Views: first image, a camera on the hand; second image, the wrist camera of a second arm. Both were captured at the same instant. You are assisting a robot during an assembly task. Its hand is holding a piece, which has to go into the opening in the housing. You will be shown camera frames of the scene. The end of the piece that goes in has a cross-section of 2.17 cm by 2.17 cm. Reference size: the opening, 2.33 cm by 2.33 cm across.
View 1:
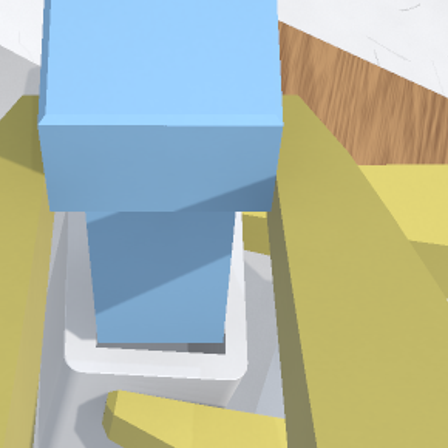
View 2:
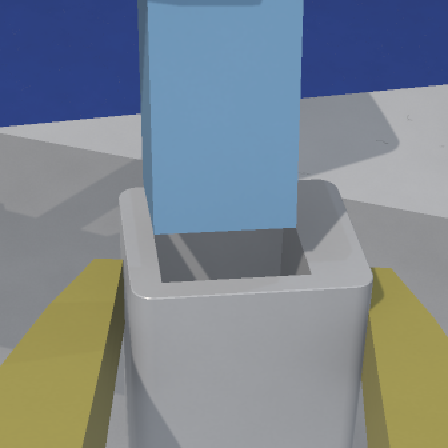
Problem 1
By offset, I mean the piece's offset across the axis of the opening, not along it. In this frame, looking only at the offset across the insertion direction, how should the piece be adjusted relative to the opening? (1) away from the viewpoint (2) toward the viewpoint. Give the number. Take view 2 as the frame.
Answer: 2

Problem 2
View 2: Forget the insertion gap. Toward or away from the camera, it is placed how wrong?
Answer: Too far away from the camera

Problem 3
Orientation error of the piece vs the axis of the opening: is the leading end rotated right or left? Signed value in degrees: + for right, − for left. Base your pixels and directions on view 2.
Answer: 1

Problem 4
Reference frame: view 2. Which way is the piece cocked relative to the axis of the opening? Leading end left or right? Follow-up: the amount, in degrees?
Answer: 1 degree right

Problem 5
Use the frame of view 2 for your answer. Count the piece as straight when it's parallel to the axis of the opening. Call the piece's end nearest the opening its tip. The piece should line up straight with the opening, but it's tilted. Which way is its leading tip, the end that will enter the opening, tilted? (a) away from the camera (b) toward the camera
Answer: b

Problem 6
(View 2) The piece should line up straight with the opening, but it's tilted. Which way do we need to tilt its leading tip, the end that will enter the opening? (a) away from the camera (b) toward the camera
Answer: a

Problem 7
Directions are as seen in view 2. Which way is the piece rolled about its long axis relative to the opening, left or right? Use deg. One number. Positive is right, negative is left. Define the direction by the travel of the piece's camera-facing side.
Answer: 0

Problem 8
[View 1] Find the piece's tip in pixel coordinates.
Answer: (160, 286)

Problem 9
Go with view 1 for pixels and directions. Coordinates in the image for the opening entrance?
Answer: (161, 291)

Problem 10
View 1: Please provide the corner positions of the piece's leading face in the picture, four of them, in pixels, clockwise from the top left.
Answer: (100, 231), (220, 231), (223, 342), (97, 342)

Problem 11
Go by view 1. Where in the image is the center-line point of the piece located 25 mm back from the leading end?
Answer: (160, 219)

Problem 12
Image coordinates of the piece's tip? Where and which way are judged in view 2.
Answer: (216, 204)

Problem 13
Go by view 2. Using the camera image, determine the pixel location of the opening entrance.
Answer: (226, 237)

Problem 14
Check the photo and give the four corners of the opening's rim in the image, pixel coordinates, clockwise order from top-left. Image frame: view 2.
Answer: (148, 203), (285, 197), (311, 274), (161, 282)

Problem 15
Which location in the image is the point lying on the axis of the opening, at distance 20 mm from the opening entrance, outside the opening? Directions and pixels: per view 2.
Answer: (230, 125)

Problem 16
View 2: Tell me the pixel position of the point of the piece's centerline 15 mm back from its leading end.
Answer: (216, 112)

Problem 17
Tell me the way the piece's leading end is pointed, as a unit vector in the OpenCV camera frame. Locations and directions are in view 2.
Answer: [-0.01, 0.88, 0.47]

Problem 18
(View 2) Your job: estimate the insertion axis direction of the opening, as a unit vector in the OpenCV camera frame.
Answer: [-0.04, 0.80, 0.61]

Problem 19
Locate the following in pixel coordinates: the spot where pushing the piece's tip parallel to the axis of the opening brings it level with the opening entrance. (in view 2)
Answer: (215, 234)

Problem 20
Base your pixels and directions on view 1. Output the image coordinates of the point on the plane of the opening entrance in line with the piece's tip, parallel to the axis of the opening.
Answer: (155, 299)
